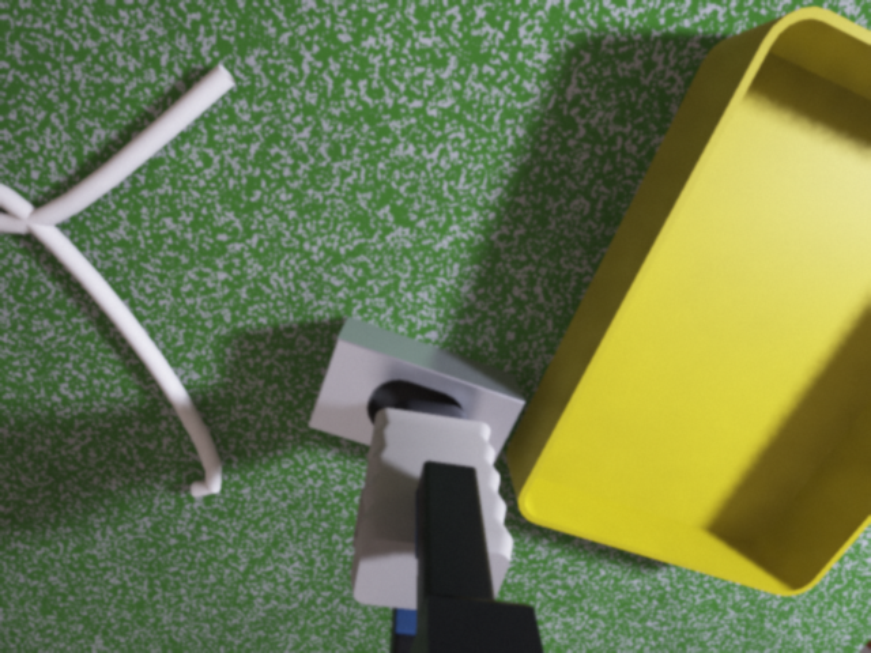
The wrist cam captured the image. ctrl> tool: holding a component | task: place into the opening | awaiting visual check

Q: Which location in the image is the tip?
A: (427, 420)
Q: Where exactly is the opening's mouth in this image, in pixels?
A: (415, 413)
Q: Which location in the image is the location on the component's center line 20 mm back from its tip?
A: (428, 459)
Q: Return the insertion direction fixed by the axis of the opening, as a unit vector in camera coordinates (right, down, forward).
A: [-0.01, -0.34, 0.94]
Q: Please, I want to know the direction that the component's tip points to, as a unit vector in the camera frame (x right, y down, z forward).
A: [-0.02, -0.44, 0.90]
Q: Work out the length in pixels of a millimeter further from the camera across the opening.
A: 2.4
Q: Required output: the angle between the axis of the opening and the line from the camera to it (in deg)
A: 31 degrees
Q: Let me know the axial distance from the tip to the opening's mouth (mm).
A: 1.1 mm
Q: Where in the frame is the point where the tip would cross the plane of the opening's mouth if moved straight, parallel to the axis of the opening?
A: (427, 418)
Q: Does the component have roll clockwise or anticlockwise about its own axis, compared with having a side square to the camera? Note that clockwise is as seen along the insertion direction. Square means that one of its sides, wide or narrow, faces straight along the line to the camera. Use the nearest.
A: clockwise
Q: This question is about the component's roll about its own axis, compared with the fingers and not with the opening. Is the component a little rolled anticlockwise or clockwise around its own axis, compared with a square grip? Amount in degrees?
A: 0 degrees
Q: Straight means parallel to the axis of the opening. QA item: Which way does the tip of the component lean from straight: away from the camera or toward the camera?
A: The tip leans 6° toward the camera.
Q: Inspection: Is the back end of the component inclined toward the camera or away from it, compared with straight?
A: The back end is inclined 6° away from the camera.
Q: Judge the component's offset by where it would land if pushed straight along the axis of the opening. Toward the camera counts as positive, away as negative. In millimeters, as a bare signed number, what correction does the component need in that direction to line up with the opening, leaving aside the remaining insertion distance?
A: 1.8
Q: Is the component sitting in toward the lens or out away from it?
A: out
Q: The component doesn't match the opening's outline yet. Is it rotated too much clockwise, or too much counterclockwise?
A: It's rotated too much counterclockwise.
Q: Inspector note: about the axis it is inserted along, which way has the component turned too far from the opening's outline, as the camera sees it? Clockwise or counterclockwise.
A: counterclockwise
